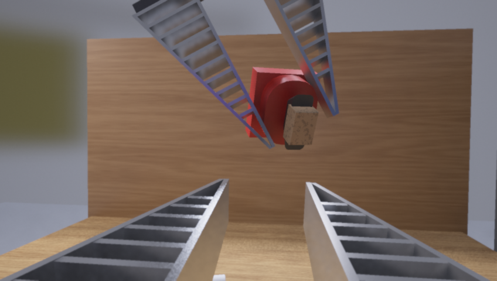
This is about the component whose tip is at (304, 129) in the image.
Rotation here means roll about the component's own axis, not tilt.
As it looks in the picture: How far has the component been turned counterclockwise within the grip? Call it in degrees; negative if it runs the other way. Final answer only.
-32

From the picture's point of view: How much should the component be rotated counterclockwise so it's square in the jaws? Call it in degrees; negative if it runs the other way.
32

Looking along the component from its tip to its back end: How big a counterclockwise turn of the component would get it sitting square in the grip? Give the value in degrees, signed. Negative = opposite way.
32

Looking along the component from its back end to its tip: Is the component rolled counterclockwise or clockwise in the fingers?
counterclockwise
